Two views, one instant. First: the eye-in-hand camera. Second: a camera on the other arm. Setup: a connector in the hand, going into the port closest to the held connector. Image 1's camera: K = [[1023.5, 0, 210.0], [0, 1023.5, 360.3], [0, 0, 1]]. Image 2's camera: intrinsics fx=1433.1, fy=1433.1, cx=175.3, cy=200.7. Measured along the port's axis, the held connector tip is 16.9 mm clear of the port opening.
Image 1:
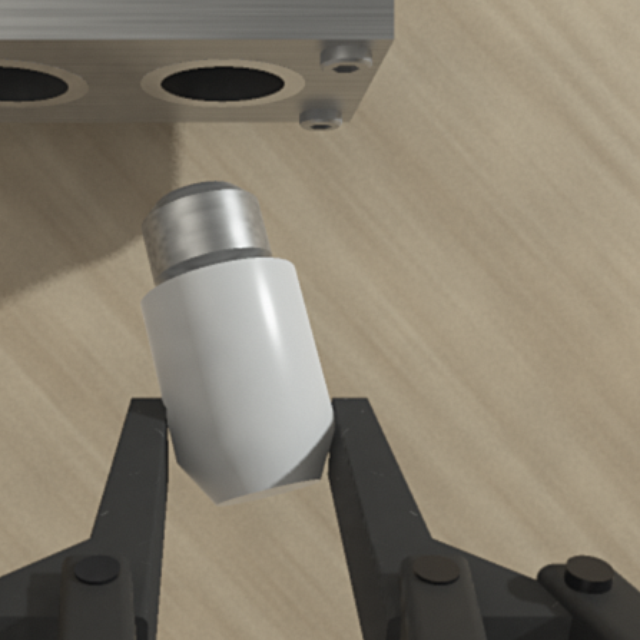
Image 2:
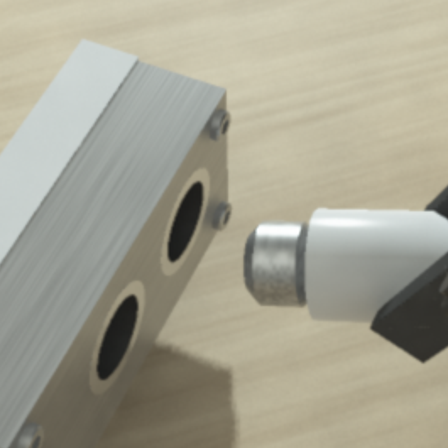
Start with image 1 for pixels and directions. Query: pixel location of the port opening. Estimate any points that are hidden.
(222, 84)

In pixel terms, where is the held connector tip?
(195, 199)

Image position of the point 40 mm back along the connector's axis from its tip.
(260, 462)

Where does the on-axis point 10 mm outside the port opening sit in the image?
(222, 152)

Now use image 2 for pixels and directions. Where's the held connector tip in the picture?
(250, 262)

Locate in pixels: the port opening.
(185, 221)

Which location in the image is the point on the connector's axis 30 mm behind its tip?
(394, 267)

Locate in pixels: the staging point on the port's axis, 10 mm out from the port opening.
(228, 237)

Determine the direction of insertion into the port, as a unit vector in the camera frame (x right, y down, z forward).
[-0.90, -0.32, 0.29]

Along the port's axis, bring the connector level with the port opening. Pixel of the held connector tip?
(177, 236)

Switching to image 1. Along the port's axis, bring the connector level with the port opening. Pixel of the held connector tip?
(195, 85)

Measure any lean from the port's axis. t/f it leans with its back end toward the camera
true

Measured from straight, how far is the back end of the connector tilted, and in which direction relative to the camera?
11°, toward the camera

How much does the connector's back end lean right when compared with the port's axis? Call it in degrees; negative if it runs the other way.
13

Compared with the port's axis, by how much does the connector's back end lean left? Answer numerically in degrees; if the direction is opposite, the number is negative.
-13

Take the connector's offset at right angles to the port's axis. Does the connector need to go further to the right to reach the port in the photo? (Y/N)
Y

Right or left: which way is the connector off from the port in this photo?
It's off to the left.

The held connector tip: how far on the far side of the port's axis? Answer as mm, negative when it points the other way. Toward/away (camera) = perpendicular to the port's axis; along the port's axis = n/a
0.4

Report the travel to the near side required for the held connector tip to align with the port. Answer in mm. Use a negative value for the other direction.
0.4
